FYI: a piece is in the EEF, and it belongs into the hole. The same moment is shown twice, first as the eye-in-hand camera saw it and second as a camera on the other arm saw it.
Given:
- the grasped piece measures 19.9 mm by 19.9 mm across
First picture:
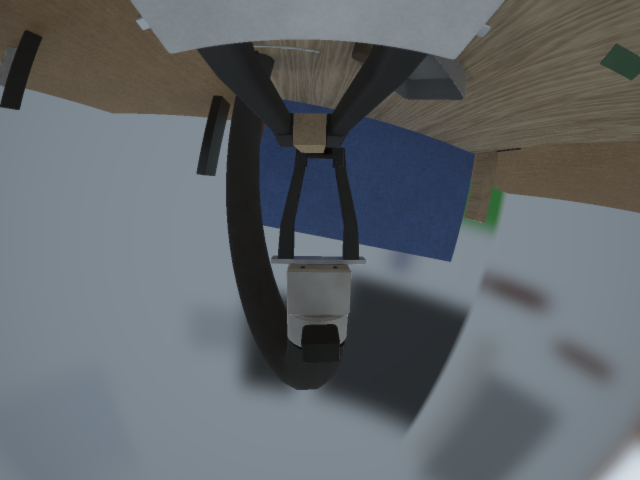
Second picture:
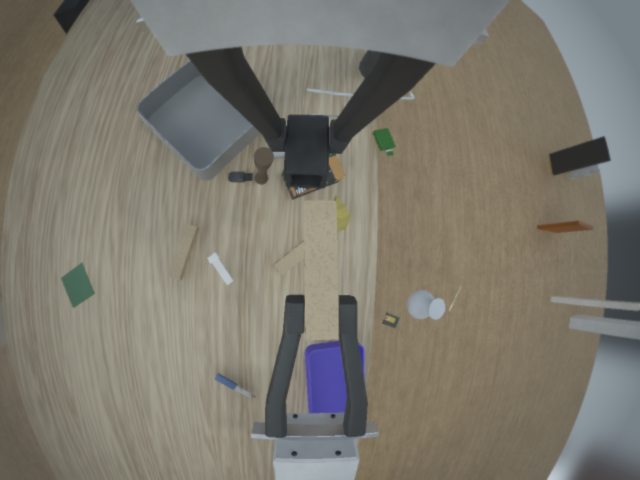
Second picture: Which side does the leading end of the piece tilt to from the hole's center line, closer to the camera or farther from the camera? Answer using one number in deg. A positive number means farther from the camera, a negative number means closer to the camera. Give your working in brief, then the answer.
If it were straight, the piece would be seen about 74° from end-on
It's seen about 75° from end-on
Its rear end leans 75 - 74 = 1° farther from the camera, so its leading end points closer to the camera
Answer: -1
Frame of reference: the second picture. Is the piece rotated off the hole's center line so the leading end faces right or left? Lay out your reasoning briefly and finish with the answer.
Leading end at (319, 204)
50 mm back along its center line: (320, 282)
If it were straight, that would be at (317, 282)
The difference has a component of 2.6 px right
At about 1.59 px/mm, that's 2.6 / 1.59 = 1.6 mm
Its rear end leans asin(1.6 / 50) = 2° that way, so its leading end points left
Answer: Left
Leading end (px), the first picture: (312, 142)
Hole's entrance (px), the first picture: (321, 143)
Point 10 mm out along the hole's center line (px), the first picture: (322, 143)
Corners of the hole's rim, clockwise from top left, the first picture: (311, 133), (332, 134), (331, 154), (311, 154)
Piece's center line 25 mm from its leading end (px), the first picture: (311, 139)
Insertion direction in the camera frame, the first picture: [-0.03, -0.29, 0.96]
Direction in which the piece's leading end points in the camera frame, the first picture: [0.01, -0.27, 0.96]
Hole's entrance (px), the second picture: (305, 180)
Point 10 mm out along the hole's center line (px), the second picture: (305, 195)
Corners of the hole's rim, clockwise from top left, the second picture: (289, 174), (322, 175), (320, 186), (291, 185)
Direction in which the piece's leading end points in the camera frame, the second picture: [-0.01, -0.99, 0.13]
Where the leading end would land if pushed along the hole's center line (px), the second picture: (319, 181)
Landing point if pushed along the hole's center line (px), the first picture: (312, 143)
